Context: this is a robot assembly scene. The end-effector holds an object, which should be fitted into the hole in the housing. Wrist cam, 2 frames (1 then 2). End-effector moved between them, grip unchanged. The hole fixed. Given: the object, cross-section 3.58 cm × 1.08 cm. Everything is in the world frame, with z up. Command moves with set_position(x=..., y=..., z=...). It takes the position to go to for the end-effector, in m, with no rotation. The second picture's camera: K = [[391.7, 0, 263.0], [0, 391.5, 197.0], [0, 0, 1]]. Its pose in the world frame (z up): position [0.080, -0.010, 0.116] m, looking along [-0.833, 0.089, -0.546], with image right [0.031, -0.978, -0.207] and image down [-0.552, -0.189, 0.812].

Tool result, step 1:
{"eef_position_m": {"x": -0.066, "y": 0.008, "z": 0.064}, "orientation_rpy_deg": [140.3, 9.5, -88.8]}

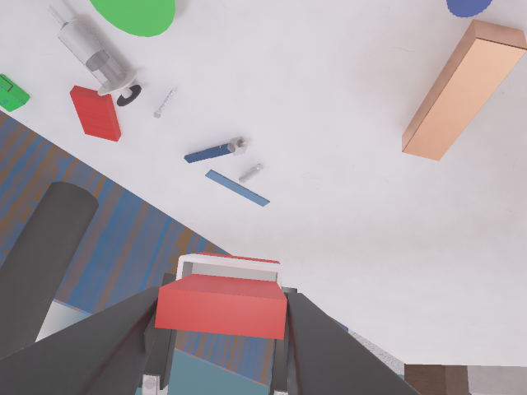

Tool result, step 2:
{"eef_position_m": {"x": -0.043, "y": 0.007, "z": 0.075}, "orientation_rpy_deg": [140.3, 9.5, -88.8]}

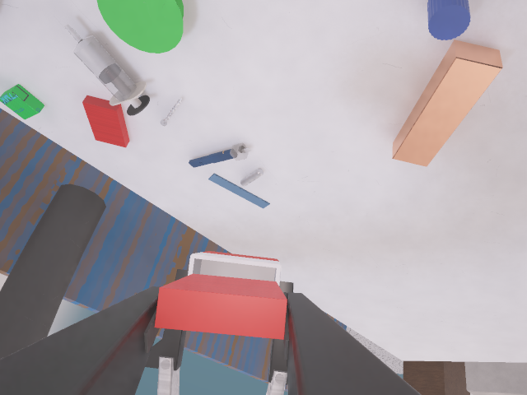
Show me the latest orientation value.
[140.3, 9.5, -88.8]
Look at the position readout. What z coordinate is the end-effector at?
0.075 m
